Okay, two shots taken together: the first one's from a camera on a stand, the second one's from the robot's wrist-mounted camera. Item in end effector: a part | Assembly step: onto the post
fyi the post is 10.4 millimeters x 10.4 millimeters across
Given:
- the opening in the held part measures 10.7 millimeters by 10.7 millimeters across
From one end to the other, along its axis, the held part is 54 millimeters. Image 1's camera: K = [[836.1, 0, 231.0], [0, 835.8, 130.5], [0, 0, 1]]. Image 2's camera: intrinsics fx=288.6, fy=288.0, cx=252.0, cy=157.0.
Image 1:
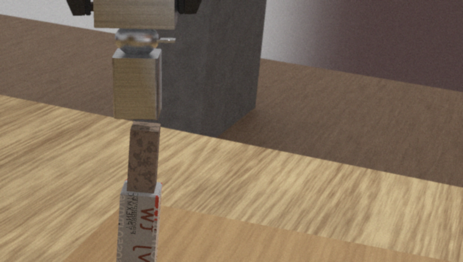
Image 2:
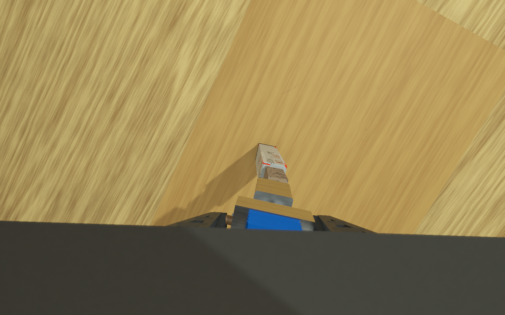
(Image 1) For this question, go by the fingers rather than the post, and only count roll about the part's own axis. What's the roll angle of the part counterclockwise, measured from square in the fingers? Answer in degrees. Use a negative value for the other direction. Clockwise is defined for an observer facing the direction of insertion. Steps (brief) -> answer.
Across its leading end, its midline runs from [116, 112] to [160, 113]
Square in the fingers, that would run from [116, 114] to [160, 112]
So it's rolled about 11° clockwise
=> -11
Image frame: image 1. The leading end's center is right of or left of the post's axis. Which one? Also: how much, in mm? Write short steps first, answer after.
Leading end at [138, 113], post at [145, 126]
Gap along the axis ≈ 5.9 mm
Pushed straight on, it lands at [137, 128]
Its miss has a component of 8.3 px left
Scale that way ≈ 2.7 px/mm
Offset = 8.3 / 2.7 = 3.1 mm
=> 3.1 mm left
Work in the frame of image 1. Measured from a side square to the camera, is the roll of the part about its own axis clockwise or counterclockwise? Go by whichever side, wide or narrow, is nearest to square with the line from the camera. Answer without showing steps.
clockwise
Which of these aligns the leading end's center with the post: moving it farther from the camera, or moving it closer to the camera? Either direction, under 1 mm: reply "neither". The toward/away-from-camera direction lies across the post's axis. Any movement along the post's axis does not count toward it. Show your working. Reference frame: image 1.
Image 1: leading end at [138, 113], post at [145, 126]
Image 2: leading end at [270, 195], post at [276, 187]
Let g be the gap along the axis, d the offset away from image 1's camera, and s the offset to the right in image 1
s ≈ -3.1 mm
In image 1 it looks 4.7 mm out along the axis: 0.95 g + 0.31 d = 4.7
In image 2 it looks 3.0 mm out along the axis: 0.3 g - 0.87 d + 0.39 s = 3.0
Solving: g = 5.9 mm, d = -2.8 mm
=> farther
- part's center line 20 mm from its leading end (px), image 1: [137, 60]
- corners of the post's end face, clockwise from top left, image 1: [133, 121], [160, 123], [158, 132], [130, 129]
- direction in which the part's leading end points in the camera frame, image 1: [-0.02, 0.95, 0.31]
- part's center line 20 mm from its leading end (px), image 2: [270, 210]
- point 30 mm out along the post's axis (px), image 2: [282, 208]
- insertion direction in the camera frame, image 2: [-0.01, -0.19, 0.98]
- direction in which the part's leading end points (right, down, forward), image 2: [0.06, -0.18, 0.98]
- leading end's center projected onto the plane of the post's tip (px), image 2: [269, 192]
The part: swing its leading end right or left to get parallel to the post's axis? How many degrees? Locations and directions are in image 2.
4° left
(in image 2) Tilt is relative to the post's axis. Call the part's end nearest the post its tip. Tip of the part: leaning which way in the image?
Right
